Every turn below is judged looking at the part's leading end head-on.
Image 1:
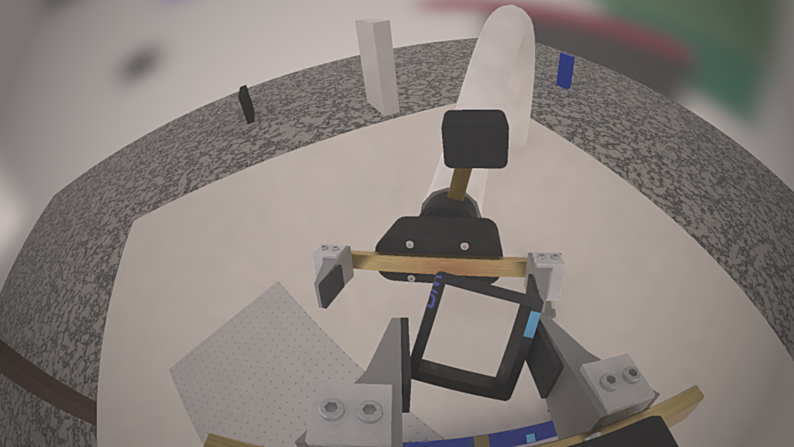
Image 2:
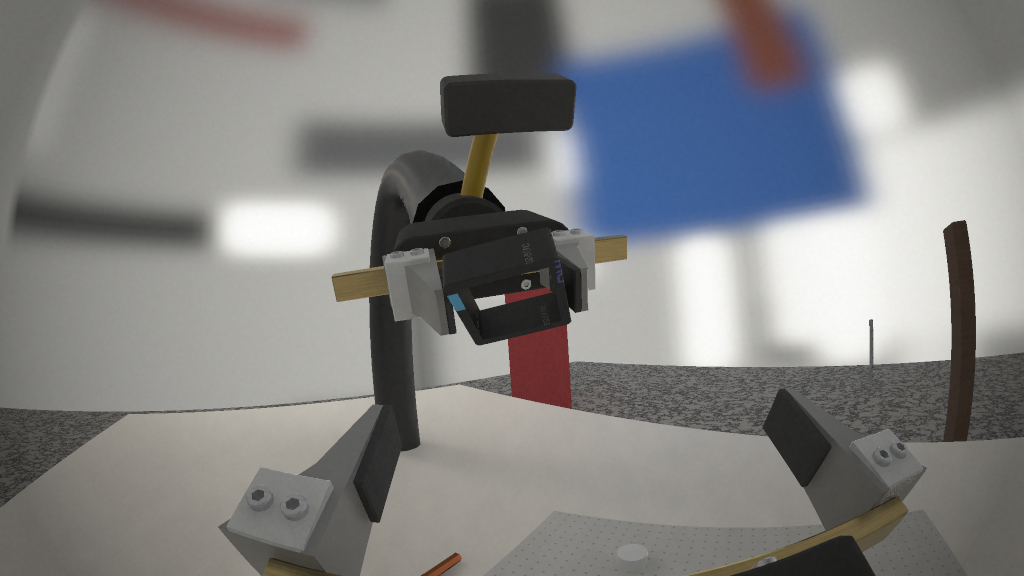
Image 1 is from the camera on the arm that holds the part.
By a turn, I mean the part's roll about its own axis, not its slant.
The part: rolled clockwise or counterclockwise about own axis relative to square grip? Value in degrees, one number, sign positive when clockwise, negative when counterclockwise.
-17
